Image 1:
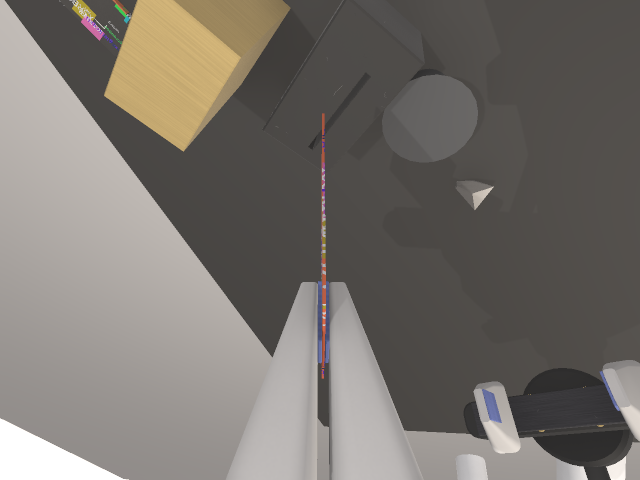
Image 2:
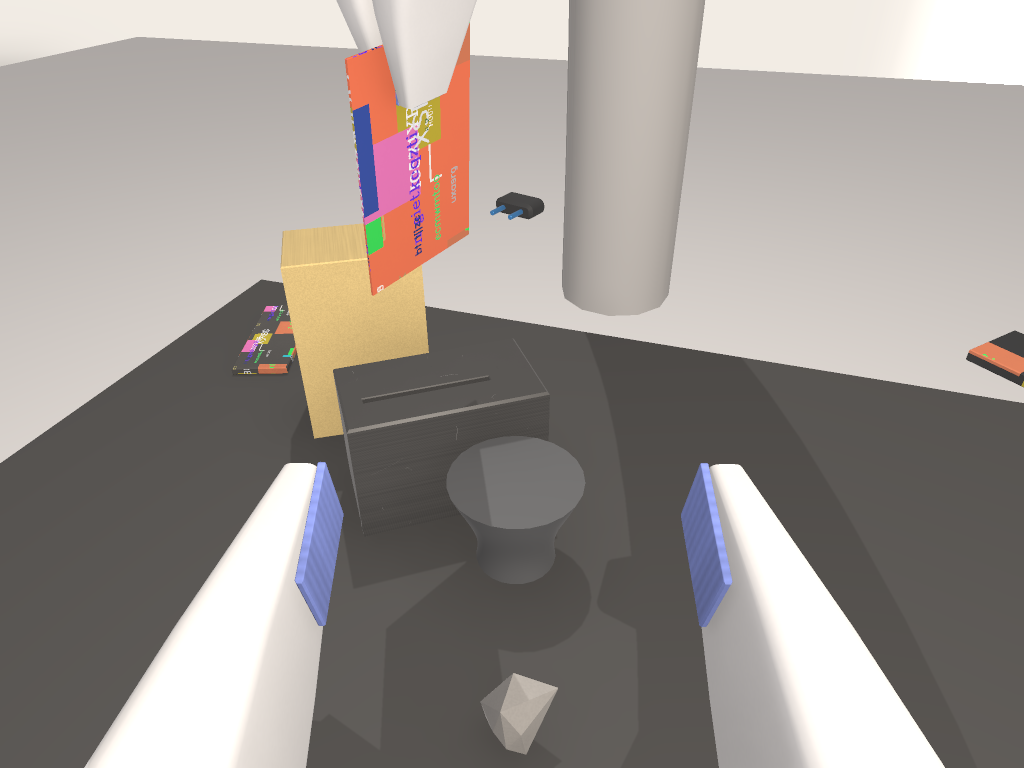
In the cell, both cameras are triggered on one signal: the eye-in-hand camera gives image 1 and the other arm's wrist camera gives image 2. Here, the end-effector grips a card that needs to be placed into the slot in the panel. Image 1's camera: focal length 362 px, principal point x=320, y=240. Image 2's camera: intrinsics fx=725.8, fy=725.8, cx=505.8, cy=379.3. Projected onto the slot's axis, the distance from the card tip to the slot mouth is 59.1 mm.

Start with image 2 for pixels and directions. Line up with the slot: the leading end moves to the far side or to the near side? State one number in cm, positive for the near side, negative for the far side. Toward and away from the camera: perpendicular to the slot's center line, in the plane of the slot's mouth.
0.04
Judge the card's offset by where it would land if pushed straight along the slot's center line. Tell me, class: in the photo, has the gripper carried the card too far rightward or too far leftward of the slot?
It has carried it too far rightward.
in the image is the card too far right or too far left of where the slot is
too far right
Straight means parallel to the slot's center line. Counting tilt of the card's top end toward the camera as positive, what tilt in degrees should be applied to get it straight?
-12°
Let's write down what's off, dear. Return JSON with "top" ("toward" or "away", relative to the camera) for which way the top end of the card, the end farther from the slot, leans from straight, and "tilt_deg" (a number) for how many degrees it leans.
{"top": "toward", "tilt_deg": 12}
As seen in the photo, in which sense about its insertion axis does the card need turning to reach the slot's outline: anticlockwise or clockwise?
clockwise
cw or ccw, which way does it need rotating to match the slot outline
cw
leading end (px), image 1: x=322, y=166
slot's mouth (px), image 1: x=336, y=114
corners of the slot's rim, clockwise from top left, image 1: x=365, y=72, x=370, y=76, x=312, y=150, x=307, y=147
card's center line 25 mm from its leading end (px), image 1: x=322, y=206
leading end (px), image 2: x=422, y=263
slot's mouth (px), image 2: x=427, y=389
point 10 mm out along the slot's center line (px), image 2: x=425, y=369
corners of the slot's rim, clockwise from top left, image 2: x=362, y=398, x=488, y=375, x=490, y=379, x=363, y=402
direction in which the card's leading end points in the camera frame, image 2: [-0.04, 0.71, 0.71]
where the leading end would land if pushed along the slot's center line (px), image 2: x=432, y=388
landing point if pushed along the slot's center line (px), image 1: x=339, y=111
